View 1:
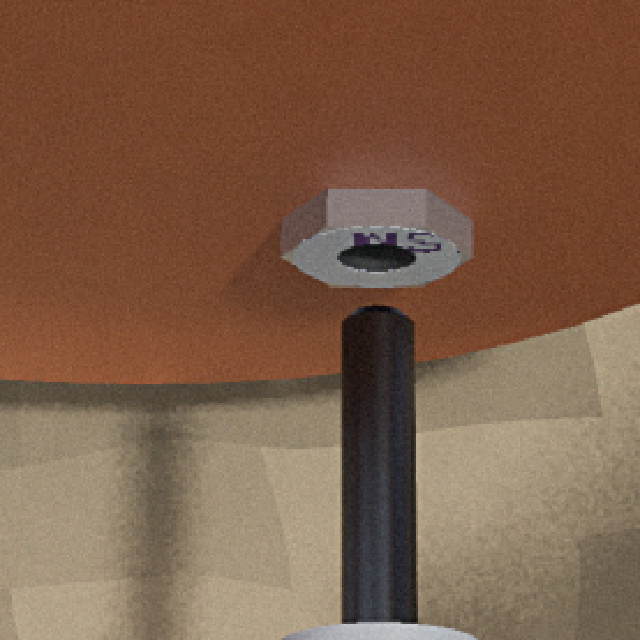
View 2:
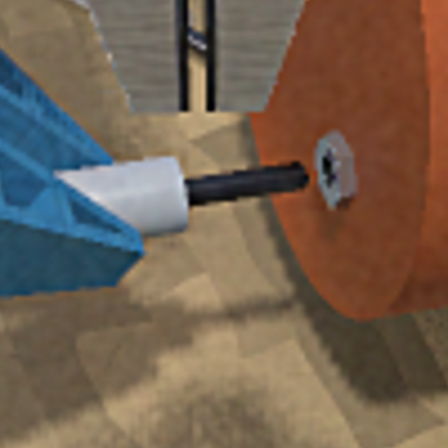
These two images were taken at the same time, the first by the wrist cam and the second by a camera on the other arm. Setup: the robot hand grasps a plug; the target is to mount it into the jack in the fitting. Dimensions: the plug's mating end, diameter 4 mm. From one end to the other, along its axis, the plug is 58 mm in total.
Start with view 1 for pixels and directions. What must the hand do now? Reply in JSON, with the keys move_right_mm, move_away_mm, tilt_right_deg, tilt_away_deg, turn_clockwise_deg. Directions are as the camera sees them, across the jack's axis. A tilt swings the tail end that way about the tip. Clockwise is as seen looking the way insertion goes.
{"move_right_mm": -0.1, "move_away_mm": 0.0, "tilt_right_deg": 0, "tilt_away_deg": 0, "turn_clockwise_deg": 0}

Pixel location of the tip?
(377, 314)

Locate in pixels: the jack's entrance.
(376, 257)

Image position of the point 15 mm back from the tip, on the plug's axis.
(379, 587)

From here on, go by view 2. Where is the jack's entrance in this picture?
(328, 171)

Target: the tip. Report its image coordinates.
(305, 175)

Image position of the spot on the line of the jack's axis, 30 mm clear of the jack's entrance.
(114, 203)

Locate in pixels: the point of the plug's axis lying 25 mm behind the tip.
(126, 202)

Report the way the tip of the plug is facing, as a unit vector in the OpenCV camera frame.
[0.97, -0.13, 0.19]

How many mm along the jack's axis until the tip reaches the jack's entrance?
3.3 mm

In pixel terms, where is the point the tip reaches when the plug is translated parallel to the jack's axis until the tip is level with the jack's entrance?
(328, 171)

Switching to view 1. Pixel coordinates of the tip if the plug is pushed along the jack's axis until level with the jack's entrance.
(377, 257)
